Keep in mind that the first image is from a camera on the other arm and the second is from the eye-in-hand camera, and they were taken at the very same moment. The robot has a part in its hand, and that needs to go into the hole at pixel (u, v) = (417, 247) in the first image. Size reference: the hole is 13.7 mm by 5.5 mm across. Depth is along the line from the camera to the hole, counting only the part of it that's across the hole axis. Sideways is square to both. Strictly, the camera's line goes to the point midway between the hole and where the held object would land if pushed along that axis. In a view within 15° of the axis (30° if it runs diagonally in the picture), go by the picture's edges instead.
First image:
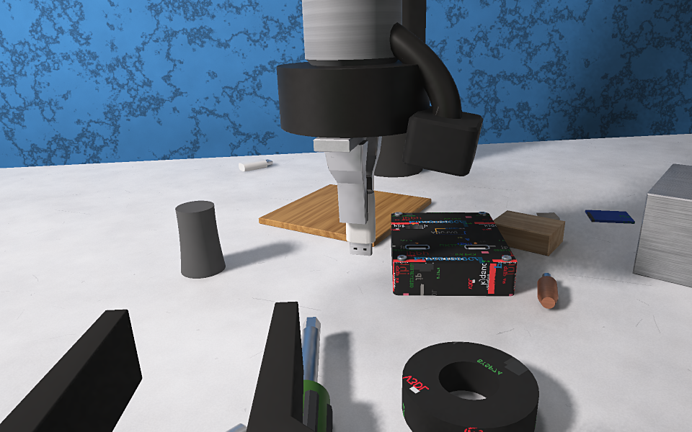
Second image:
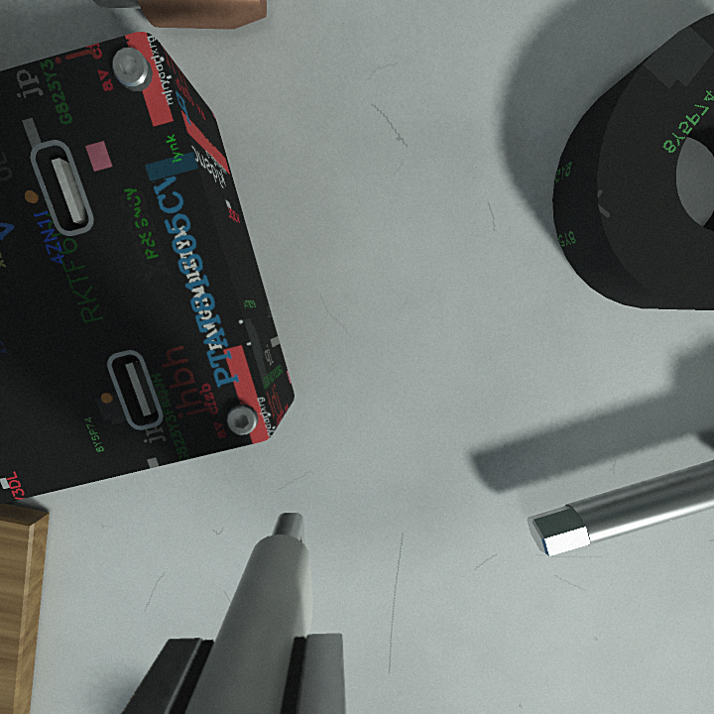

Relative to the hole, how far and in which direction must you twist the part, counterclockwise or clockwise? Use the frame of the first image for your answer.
Twist it 12° counterclockwise.
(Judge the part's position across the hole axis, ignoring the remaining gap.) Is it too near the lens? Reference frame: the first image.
Yes
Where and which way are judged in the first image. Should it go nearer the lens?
No
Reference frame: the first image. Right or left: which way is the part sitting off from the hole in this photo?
left
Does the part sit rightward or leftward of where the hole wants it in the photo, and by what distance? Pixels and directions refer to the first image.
Leftward, 34.0 mm
